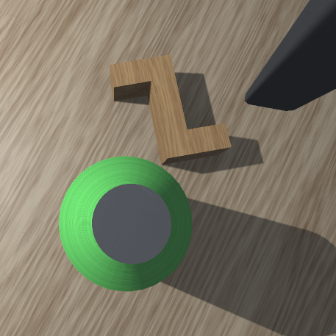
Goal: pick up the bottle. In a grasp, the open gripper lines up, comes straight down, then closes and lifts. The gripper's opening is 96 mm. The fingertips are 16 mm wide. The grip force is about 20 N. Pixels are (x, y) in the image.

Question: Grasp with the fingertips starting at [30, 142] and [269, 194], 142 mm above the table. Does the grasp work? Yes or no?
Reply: No
